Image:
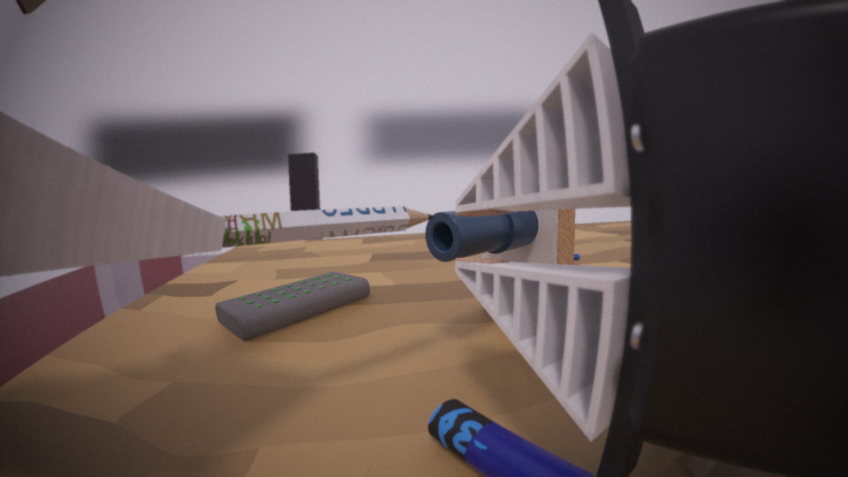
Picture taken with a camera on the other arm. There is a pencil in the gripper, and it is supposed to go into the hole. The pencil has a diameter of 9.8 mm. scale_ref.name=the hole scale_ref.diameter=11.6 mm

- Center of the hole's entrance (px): (441, 237)
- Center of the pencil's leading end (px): (433, 216)
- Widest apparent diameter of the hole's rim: 29 px
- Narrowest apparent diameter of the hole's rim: 20 px
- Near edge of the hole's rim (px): (451, 236)
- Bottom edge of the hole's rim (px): (443, 251)
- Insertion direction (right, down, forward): [0.75, -0.12, 0.65]
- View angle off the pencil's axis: 50°
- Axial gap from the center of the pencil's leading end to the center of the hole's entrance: 7.0 mm
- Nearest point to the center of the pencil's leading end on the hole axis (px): (428, 239)
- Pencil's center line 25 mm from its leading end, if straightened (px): (378, 222)
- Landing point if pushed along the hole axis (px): (446, 215)
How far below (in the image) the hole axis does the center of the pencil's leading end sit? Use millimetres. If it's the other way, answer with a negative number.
-8.4
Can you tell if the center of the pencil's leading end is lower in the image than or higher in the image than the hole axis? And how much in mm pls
8.4 mm higher
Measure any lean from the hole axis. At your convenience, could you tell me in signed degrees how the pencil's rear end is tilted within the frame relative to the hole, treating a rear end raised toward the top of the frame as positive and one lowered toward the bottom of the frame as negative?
+2°
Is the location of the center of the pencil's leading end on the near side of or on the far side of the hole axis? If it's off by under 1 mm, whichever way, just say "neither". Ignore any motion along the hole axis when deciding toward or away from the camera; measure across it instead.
Near side
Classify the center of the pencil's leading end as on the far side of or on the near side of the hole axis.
Near side
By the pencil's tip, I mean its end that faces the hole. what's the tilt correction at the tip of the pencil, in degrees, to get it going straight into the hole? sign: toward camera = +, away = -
-2°
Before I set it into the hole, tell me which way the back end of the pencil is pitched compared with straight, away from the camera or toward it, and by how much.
Away from the camera by 2°
